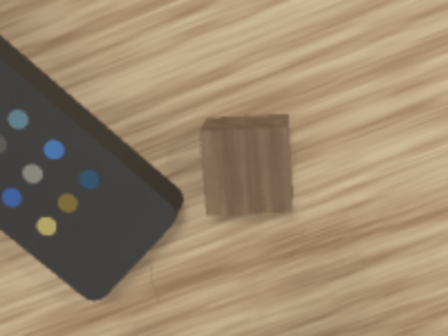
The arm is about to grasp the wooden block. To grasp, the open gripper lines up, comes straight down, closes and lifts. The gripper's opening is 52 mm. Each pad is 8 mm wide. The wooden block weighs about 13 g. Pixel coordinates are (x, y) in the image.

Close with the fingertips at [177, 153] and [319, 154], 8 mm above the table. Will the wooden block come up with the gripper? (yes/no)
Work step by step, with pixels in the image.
Way in: clear.
The fingers overlap it by 15 mm from their tips.
Width at the pads: 30 mm
Once gripped, the pads press on it head-on.
Weight: about 13 g
Center of mass: [248, 163], 3 mm horizontally from the middle of where it's gripped
The pads can hold that.
Answer: yes
